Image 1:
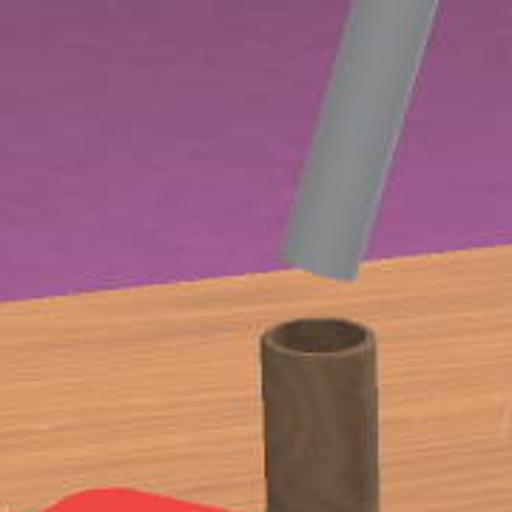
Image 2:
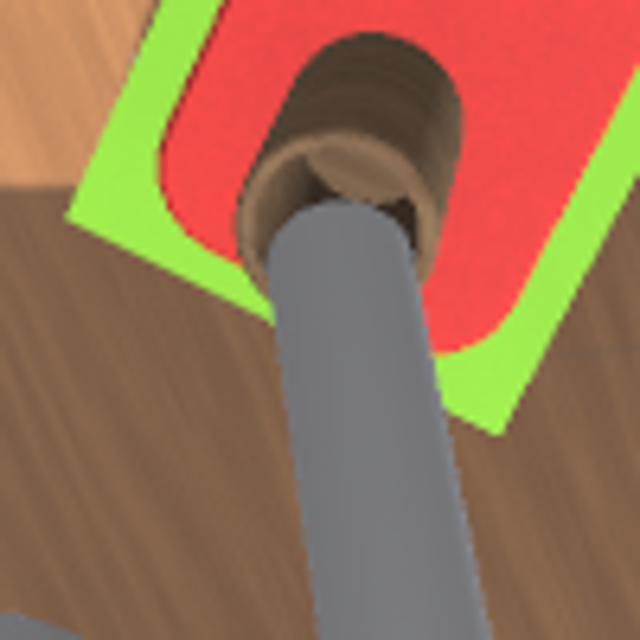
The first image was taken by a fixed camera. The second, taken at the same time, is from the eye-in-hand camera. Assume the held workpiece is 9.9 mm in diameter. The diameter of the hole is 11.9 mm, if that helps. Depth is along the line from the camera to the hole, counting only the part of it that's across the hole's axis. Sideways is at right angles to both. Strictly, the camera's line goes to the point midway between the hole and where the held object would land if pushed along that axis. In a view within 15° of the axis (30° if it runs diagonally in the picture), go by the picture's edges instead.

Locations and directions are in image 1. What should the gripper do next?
Tilt the held workpiece's back end 18° to the left and 9° nearer to the camera, pivoting on its tip. Shift the held workpiece 1 mm nearer to the camera. Then guide it straight in.
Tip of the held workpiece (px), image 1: (317, 267)
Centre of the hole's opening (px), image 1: (318, 335)
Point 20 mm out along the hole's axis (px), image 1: (314, 181)
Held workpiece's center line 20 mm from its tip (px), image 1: (363, 112)
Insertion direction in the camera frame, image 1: [-0.01, 0.91, 0.41]
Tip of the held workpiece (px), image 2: (340, 265)
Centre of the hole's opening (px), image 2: (335, 232)
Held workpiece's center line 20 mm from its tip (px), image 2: (369, 434)
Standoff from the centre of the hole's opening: 9 mm
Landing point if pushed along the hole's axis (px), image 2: (350, 233)
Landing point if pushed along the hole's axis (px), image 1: (319, 333)
